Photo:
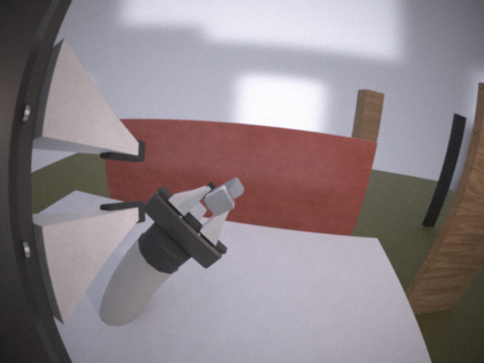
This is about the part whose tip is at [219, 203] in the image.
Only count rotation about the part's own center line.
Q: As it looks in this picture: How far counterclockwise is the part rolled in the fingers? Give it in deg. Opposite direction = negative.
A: -14
